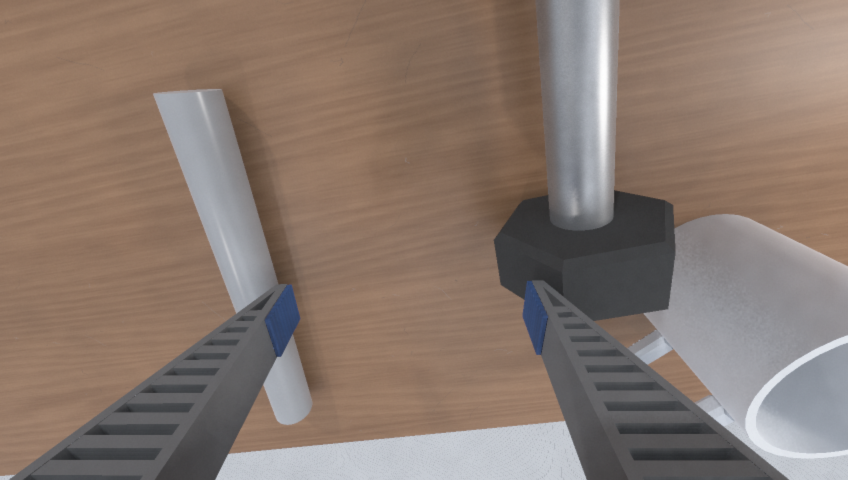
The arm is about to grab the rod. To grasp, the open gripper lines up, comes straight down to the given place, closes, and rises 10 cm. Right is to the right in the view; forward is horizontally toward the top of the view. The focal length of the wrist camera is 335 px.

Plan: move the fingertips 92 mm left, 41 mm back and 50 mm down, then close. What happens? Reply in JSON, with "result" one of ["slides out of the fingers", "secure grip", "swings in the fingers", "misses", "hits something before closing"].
{"result": "secure grip"}
